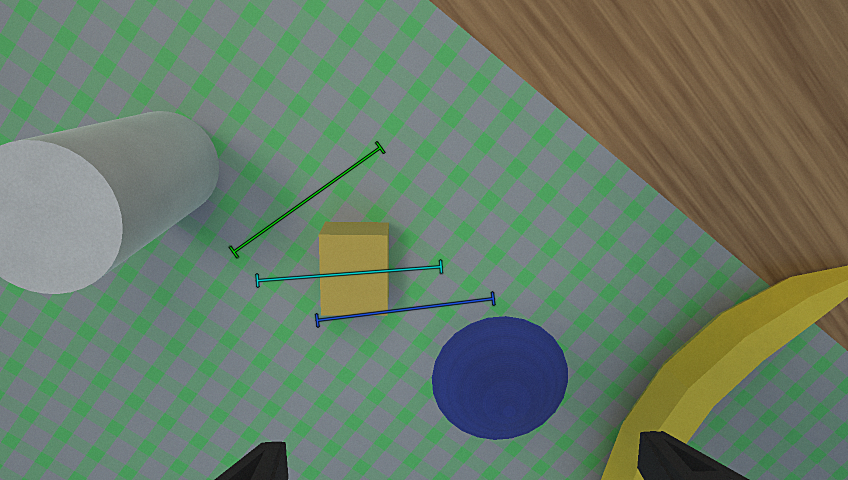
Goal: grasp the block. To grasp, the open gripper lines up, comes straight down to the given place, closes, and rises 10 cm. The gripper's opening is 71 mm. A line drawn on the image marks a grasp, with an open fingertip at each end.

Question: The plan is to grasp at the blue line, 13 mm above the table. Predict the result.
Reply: A finger catches its edge, and pushes it aside.
